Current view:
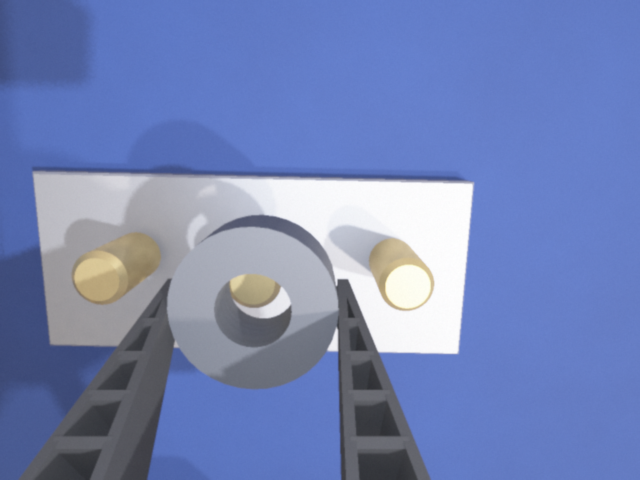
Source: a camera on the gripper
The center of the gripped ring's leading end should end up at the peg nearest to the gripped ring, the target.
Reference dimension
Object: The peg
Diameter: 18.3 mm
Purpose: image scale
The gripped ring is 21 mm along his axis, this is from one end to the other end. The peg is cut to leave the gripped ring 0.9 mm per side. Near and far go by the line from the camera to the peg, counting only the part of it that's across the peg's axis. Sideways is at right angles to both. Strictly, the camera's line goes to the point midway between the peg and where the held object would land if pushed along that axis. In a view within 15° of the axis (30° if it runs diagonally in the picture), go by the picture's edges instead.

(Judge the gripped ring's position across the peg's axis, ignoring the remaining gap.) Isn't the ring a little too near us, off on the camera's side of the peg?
Yes
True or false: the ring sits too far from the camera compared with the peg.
False
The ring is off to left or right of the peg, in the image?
Right
